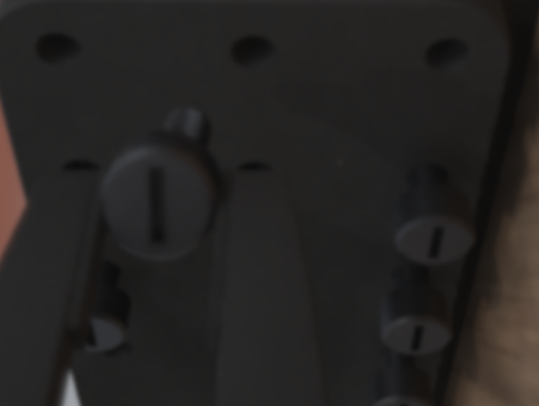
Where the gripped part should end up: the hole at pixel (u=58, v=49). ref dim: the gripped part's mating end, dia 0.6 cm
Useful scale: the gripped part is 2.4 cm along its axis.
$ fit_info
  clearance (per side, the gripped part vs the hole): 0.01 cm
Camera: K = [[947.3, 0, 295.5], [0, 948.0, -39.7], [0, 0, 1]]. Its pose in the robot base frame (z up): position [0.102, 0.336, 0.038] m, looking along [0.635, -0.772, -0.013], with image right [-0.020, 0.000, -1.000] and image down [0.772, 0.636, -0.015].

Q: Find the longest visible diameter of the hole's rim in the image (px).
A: 48 px
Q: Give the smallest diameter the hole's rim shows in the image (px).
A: 33 px
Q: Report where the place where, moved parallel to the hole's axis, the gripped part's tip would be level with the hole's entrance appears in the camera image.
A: (197, 49)
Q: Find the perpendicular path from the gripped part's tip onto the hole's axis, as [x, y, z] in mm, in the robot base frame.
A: [0.5, 0.0, 18.4]
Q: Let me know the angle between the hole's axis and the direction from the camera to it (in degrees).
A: 47°
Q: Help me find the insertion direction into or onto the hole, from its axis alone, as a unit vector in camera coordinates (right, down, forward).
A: [0.00, -0.64, 0.77]
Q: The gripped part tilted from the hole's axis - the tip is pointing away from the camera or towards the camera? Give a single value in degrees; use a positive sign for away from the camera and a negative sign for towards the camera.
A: 32
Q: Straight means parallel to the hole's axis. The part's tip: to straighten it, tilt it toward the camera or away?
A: Toward, by 32°.
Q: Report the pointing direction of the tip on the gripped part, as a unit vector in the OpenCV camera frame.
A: [0.01, -0.12, 0.99]
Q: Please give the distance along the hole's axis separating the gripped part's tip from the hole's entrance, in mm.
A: 13.8 mm
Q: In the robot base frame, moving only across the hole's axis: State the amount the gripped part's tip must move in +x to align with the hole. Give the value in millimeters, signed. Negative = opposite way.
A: 0.5
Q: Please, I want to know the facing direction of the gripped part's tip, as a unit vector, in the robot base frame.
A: [0.54, -0.84, -0.02]
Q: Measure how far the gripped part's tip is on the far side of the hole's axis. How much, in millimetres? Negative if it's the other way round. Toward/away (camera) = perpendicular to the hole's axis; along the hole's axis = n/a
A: -4.6
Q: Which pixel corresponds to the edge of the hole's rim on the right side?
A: (82, 54)
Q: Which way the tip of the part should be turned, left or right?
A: It should be turned to the left.
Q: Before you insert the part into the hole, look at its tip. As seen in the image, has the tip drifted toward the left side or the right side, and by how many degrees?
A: The right side, 8 degrees
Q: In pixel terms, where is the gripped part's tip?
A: (188, 130)
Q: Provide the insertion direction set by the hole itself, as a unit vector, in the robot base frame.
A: [0.00, -1.00, 0.00]
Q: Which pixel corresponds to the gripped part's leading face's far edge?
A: (181, 152)
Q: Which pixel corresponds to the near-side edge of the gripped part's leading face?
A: (194, 107)
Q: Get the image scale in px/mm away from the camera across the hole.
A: 5.2
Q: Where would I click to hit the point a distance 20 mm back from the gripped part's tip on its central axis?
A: (164, 189)
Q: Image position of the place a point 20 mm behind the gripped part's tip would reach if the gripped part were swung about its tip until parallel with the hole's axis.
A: (171, 276)
